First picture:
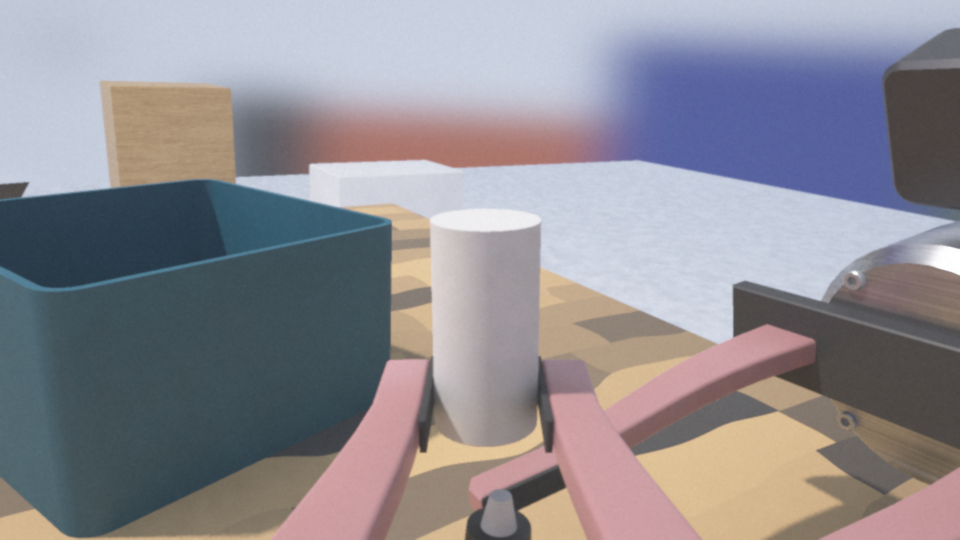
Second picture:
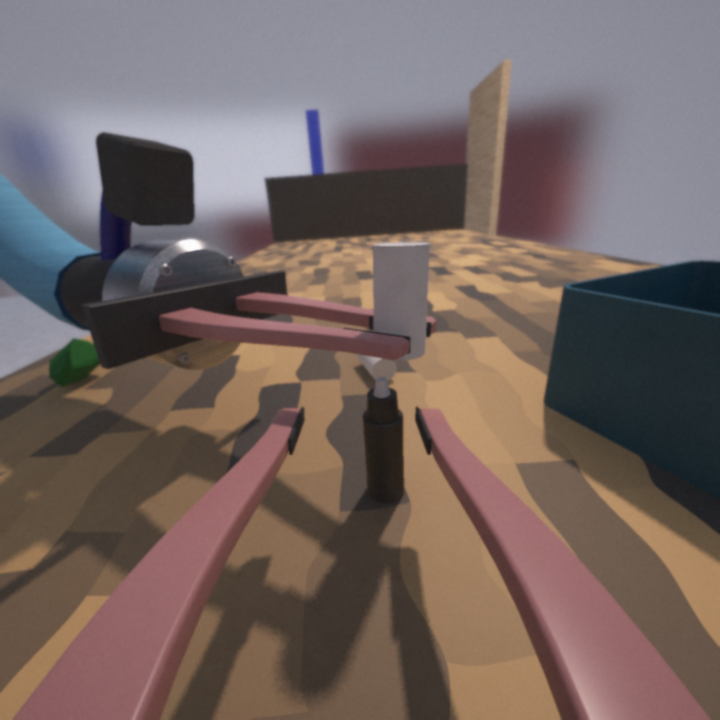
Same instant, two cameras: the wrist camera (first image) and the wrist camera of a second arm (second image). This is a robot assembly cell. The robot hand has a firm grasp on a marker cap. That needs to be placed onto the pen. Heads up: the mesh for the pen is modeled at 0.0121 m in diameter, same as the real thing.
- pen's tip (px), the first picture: [500, 495]
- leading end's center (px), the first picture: [485, 421]
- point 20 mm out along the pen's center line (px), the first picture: [507, 385]
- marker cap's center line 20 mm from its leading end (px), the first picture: [485, 310]
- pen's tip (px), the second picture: [381, 379]
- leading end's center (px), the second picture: [399, 351]
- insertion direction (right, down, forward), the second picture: [0.06, 0.91, 0.41]
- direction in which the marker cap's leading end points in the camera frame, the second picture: [0.03, 0.93, 0.37]
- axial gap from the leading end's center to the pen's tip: 10 mm
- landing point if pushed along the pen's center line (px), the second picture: [399, 378]
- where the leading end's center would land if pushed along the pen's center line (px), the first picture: [483, 475]
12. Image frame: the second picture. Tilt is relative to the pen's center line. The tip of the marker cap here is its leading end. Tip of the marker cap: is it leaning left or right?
Left.
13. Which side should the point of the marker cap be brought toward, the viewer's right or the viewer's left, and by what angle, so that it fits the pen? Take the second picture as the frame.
The viewer's right, 2°
